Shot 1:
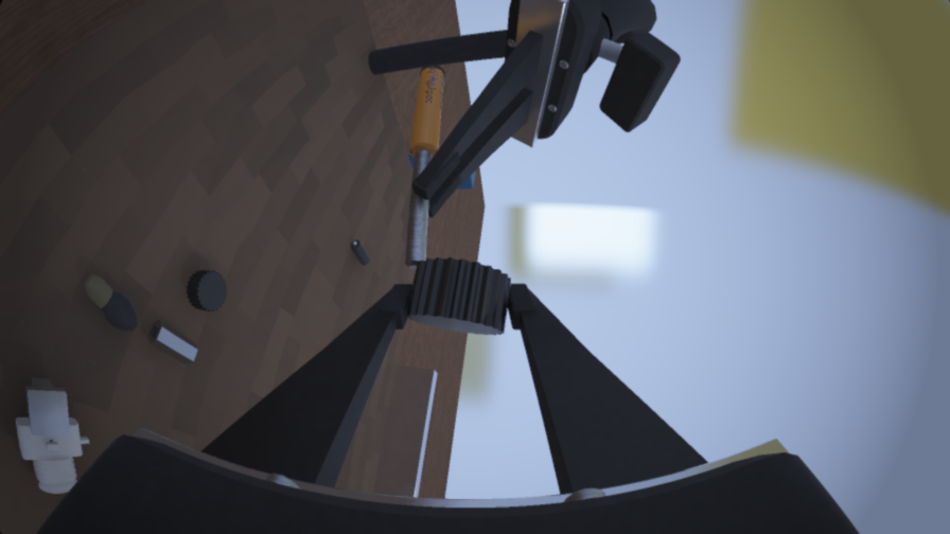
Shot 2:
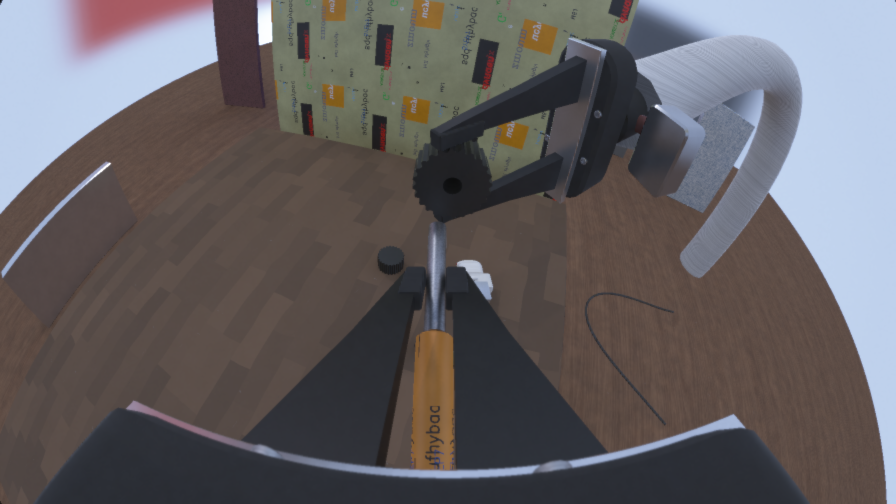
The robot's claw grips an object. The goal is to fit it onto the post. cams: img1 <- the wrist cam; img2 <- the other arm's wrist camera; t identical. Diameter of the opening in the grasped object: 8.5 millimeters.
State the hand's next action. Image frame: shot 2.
Swing the object's back end 9.0° toward the viewer, pivoting on its leading end. Move the object 6 mm to the left and 20 mm away from the viewer. Then slide it straight on.
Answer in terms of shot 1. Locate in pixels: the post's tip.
[415, 267]
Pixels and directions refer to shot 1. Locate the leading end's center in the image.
[463, 274]
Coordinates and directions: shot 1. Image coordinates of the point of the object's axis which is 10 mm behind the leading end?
[459, 300]
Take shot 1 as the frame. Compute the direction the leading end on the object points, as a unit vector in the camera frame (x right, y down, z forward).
[0.15, -0.94, 0.30]
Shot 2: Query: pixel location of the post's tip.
[437, 225]
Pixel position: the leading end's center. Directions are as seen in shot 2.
[452, 186]
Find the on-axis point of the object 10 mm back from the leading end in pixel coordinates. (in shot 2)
[452, 175]
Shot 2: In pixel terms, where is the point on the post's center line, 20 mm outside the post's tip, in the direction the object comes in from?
[438, 196]
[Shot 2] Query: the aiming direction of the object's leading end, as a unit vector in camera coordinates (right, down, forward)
[0.01, 0.67, -0.74]
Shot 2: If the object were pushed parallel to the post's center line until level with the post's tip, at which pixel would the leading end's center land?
[452, 193]
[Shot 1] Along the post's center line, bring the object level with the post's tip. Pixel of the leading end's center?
[463, 261]
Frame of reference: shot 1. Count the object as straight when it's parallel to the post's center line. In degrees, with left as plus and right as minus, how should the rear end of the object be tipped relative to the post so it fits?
-8.9°
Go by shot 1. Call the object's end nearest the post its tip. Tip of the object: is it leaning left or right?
Right.
